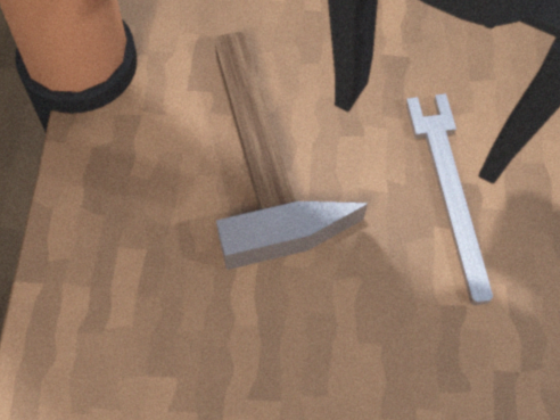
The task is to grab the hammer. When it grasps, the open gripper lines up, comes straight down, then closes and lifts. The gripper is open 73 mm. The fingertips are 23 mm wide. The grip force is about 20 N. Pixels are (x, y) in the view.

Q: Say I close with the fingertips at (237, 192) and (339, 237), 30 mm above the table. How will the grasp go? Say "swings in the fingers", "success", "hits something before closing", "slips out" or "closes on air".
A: closes on air
